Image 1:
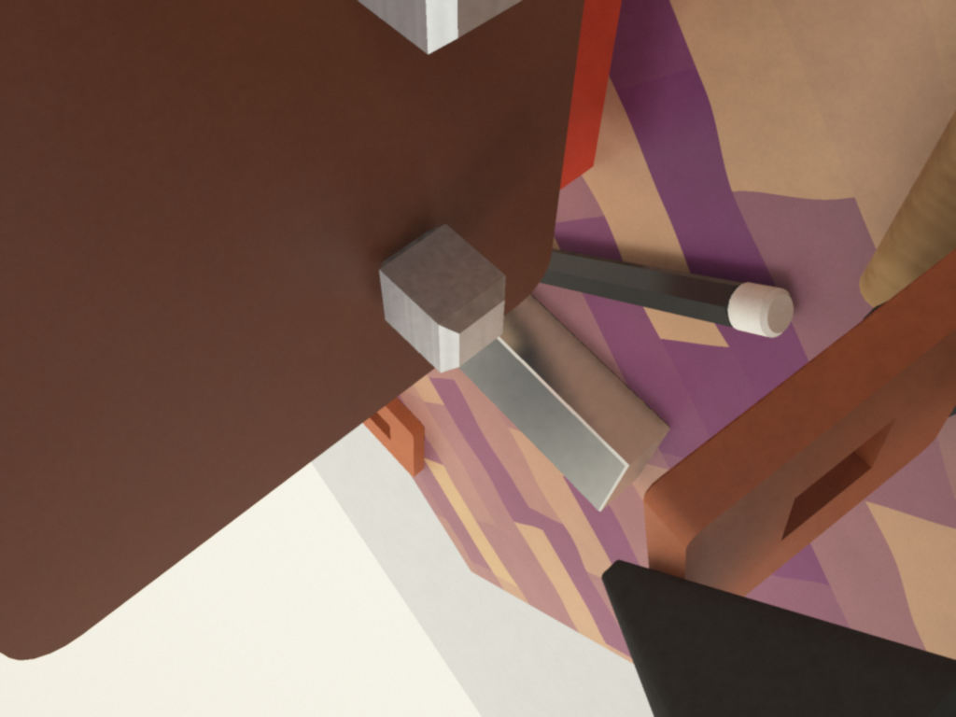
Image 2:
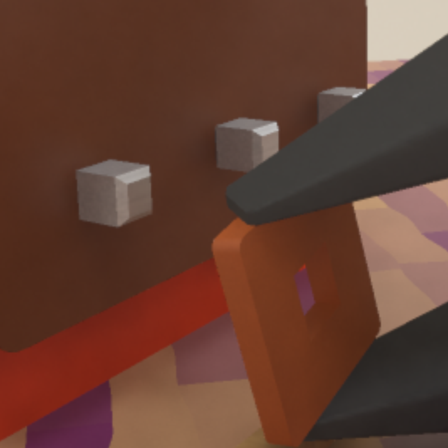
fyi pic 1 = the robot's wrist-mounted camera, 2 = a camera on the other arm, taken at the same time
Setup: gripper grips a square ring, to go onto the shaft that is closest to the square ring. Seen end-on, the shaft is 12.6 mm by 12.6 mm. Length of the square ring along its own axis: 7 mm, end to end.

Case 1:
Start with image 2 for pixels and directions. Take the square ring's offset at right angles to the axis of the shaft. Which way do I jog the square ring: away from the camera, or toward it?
toward
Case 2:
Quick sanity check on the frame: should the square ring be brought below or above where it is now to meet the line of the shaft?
Above
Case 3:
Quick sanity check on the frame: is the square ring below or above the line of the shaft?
Below
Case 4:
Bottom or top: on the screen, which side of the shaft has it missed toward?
bottom
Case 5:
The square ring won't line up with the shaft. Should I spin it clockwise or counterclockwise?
Spin it 11° clockwise.
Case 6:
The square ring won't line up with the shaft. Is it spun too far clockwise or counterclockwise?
It's spun 11° too far counterclockwise.
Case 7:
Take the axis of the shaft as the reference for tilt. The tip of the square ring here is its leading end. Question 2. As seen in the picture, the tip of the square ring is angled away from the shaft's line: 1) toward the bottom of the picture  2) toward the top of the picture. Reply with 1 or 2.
1
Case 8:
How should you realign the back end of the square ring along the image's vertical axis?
Tilt it down
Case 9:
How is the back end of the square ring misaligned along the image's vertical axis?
Tilted up
